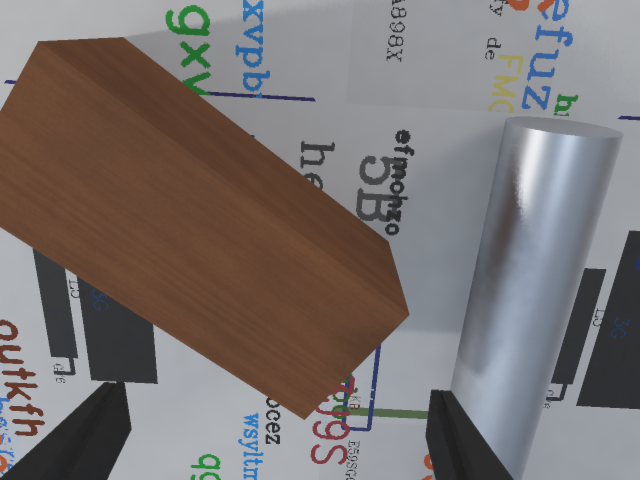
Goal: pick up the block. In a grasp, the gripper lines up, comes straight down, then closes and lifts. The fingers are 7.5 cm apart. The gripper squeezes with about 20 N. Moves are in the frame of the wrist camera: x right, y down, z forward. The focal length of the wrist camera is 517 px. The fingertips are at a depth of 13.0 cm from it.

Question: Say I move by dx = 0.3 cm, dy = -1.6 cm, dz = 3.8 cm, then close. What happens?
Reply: A finger hits the block on the way in.
